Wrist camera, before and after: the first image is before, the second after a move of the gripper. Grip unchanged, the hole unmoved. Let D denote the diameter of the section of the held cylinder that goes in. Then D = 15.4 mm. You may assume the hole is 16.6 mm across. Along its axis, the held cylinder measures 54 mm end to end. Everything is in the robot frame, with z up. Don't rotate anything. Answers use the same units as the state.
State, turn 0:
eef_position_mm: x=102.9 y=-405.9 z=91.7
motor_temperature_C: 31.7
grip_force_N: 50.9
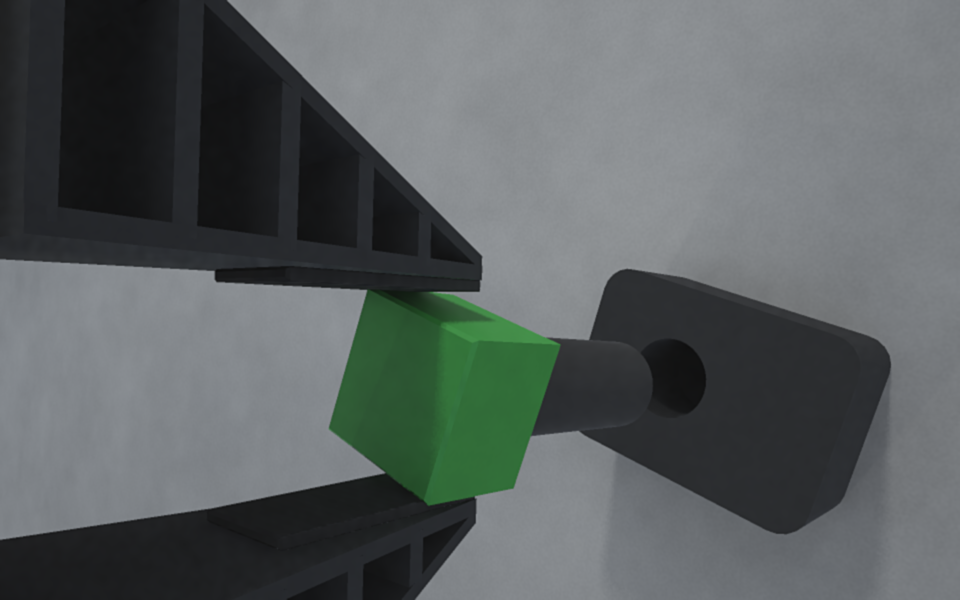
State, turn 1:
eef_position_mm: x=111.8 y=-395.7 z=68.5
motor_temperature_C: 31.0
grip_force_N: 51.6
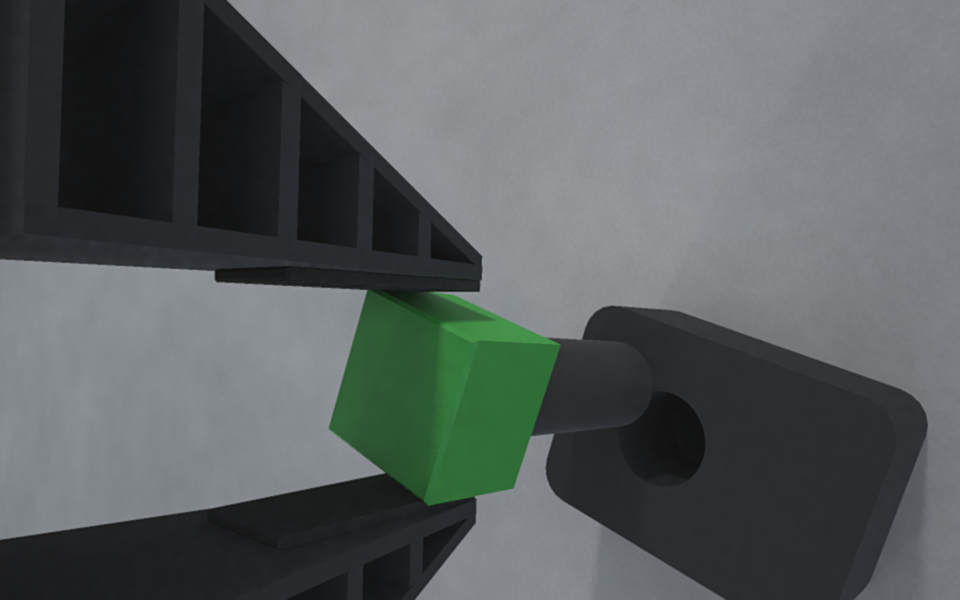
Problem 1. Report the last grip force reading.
51.6 N
